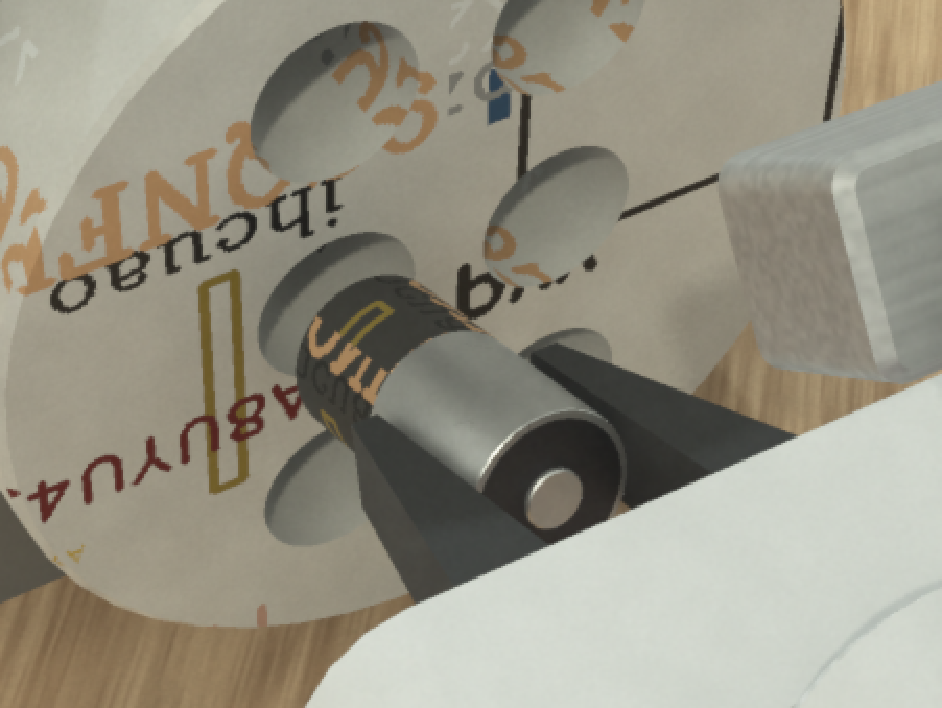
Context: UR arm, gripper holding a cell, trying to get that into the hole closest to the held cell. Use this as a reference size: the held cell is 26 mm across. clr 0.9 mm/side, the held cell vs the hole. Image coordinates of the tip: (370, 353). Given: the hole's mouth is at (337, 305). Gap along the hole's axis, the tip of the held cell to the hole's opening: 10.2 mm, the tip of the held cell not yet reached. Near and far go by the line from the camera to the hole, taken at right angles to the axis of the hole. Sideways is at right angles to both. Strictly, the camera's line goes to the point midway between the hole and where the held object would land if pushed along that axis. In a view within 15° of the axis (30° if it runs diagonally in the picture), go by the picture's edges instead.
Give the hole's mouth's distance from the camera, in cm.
40.9 cm

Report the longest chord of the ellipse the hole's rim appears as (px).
181 px

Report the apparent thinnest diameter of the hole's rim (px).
112 px

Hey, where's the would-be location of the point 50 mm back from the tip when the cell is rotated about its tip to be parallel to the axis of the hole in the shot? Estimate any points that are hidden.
(550, 571)

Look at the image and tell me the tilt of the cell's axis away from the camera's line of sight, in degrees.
39 degrees

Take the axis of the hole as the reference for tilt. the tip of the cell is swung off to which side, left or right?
left

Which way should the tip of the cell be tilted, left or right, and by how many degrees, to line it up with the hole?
Right, 8 degrees

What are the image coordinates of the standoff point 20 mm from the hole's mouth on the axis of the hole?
(404, 386)

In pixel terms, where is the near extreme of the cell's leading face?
(324, 302)

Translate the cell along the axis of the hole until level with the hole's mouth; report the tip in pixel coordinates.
(337, 312)

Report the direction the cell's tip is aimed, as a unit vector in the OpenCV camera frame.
[-0.55, -0.37, 0.75]

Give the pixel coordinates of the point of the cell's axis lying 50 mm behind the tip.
(550, 496)

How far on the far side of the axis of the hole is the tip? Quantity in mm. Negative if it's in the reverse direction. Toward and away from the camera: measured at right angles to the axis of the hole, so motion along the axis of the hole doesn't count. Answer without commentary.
+1.3

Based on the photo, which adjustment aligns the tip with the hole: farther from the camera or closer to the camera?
closer

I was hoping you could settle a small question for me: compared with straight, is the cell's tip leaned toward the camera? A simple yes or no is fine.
No

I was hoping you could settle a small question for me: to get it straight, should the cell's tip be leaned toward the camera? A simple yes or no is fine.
Yes

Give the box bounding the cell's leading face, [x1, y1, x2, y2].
[294, 273, 443, 431]
